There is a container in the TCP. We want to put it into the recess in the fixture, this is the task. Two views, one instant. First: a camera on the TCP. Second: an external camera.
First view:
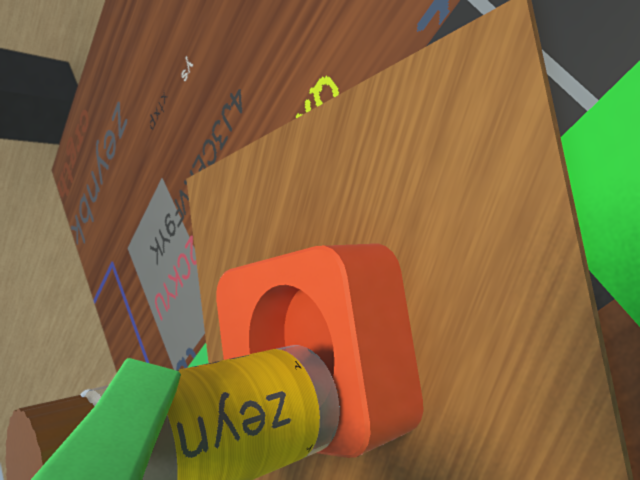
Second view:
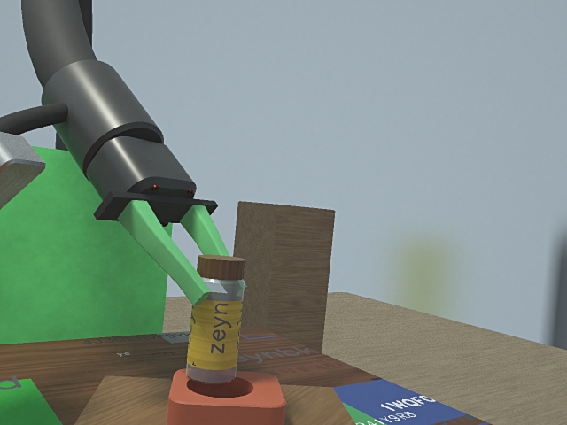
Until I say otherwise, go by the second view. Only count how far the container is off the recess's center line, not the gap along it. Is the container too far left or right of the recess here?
left

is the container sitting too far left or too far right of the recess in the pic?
too far left

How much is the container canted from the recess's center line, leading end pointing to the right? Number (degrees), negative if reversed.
0

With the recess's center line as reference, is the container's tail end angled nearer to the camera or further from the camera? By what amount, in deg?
0 degrees

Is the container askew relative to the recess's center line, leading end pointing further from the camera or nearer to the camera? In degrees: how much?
0 degrees

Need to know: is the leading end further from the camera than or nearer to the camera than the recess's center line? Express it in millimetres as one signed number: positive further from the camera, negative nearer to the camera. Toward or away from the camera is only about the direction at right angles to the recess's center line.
13.9

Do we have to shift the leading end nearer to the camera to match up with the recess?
Yes
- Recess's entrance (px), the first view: x=287, y=350
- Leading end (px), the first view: x=306, y=396
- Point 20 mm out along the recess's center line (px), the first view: x=234, y=361
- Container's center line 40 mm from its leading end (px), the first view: x=187, y=433
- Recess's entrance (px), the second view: x=220, y=385
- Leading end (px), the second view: x=210, y=377
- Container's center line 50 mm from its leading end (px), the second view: x=218, y=298
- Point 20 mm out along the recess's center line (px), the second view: x=223, y=352
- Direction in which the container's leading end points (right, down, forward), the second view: [-0.09, 1.00, 0.01]
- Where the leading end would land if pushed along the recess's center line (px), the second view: x=210, y=377
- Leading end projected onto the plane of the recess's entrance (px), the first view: x=306, y=396

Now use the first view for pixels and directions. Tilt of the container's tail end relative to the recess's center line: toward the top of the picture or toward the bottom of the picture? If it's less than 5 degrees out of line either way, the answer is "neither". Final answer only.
neither
